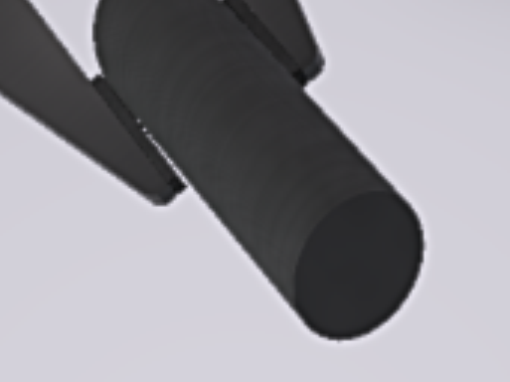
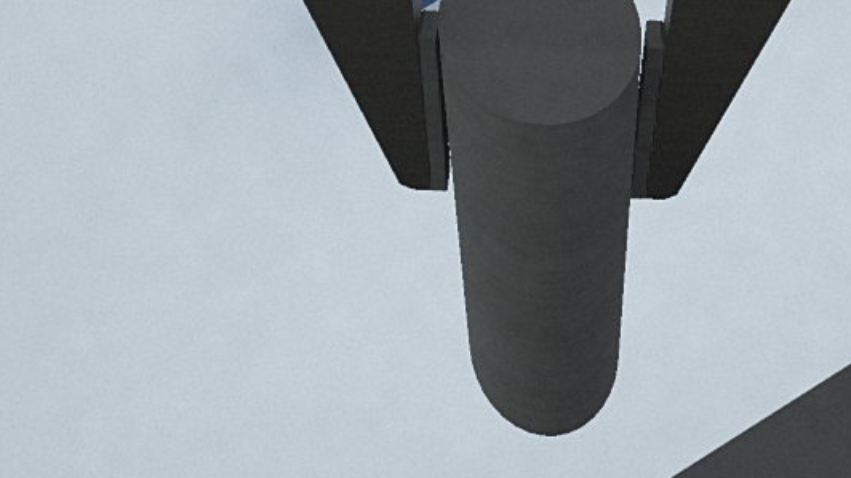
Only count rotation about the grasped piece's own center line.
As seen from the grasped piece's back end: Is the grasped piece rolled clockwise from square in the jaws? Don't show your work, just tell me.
no
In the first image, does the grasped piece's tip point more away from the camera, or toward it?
toward
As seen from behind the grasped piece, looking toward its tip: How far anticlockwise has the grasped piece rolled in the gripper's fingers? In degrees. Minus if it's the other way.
8
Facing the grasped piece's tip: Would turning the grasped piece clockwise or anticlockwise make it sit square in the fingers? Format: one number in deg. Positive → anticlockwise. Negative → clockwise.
8
